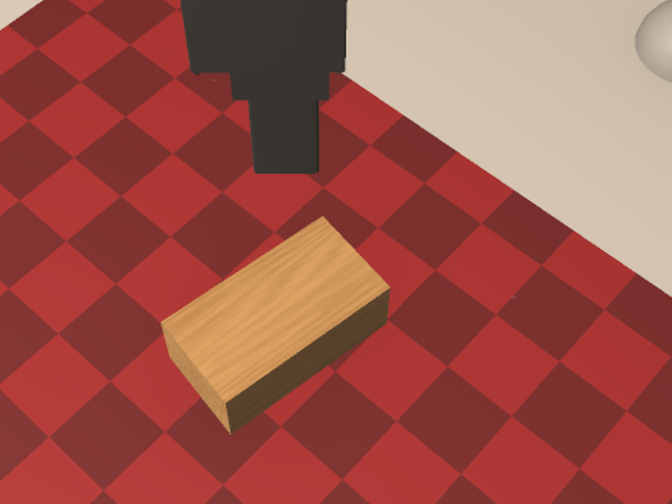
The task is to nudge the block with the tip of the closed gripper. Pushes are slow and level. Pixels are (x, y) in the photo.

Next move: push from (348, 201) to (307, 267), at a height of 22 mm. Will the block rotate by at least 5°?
No
